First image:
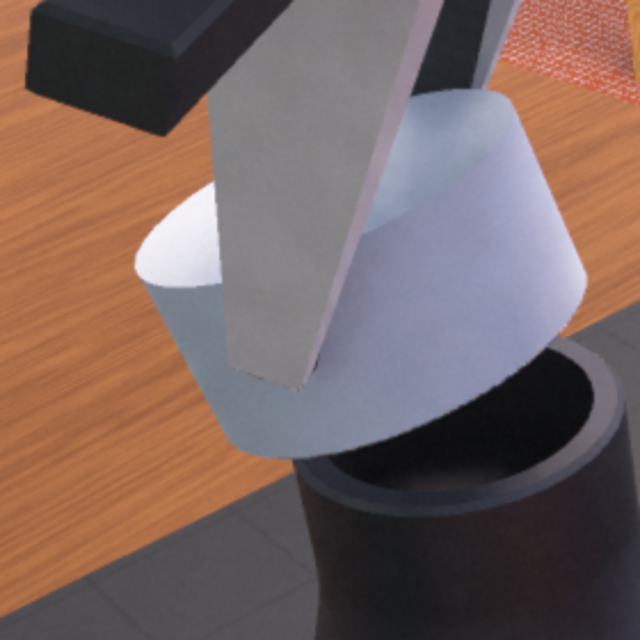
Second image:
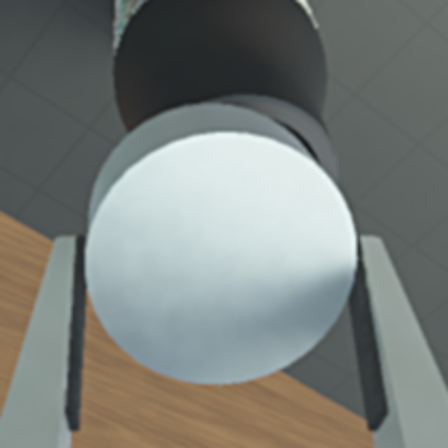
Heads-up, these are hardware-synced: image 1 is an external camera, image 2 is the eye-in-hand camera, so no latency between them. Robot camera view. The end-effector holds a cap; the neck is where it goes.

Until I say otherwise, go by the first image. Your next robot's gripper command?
Swing the cap's back end 13.8 degrees to the right and 8.0 degrees nearer to the camera, pivoting on its leading end. Move the cap 3.8 mm to the right and 5.2 mm further from the camera. Then slide it straight on.
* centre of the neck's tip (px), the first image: [457, 410]
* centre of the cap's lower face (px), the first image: [406, 347]
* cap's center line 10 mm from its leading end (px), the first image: [364, 259]
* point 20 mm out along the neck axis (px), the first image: [427, 240]
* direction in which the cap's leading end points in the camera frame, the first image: [0.32, 0.85, 0.42]
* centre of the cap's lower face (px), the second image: [207, 219]
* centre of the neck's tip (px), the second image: [239, 186]
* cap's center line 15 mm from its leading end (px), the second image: [218, 255]
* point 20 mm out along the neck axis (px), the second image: [252, 259]
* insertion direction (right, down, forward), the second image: [-0.02, -0.57, 0.82]
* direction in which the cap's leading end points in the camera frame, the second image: [-0.04, -0.33, 0.94]
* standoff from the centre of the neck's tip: 11.6 mm
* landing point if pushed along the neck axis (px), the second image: [202, 180]
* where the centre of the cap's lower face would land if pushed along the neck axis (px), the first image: [425, 445]
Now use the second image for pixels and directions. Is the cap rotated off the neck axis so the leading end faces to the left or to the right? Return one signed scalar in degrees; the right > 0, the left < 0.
-4.2
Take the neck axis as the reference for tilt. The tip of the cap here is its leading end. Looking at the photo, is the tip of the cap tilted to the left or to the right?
To the left.
